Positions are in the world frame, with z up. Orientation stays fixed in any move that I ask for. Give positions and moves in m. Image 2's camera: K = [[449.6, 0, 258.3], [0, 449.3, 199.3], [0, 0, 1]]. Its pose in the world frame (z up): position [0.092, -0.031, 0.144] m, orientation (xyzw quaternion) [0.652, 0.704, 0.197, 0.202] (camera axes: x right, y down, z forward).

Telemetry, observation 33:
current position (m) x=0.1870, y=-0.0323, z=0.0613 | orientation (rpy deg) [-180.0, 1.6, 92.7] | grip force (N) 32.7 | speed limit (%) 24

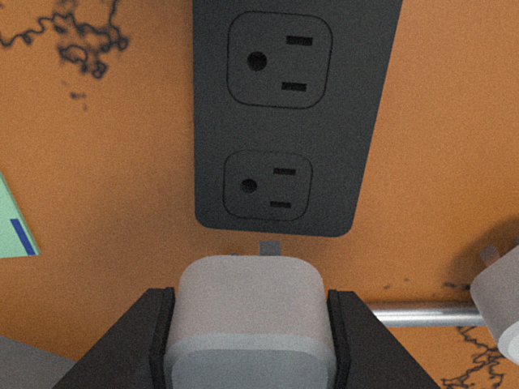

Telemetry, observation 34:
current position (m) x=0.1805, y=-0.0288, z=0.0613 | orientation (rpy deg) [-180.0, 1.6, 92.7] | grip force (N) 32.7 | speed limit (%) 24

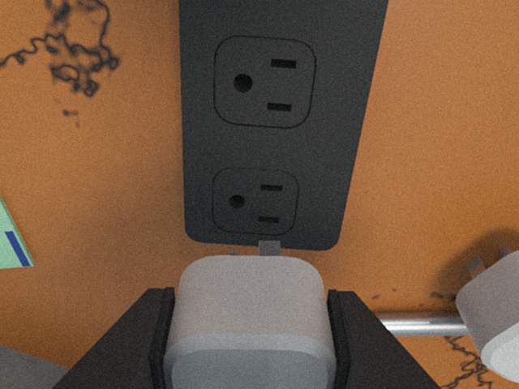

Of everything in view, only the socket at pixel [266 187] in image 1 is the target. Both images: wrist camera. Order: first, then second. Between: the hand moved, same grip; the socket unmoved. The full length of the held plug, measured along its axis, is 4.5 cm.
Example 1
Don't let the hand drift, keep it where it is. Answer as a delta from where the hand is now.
x=0.0000, y=0.0000, z=0.0000
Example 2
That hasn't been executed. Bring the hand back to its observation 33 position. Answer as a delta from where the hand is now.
x=0.0065, y=-0.0035, z=0.0000
